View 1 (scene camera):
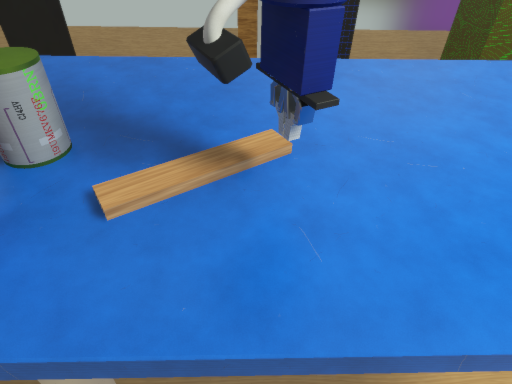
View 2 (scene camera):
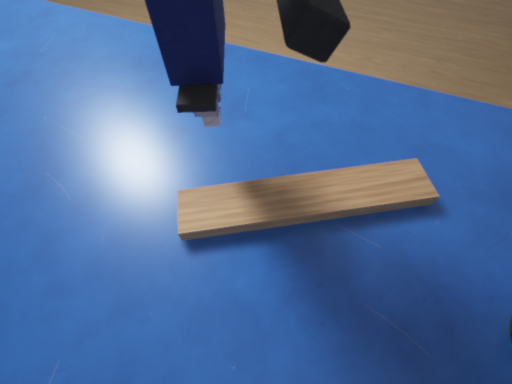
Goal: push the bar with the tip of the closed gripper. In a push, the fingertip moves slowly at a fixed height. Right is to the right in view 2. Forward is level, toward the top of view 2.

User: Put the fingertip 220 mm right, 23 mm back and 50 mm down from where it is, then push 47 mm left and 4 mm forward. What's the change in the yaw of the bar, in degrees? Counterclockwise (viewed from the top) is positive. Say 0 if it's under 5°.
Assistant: 0
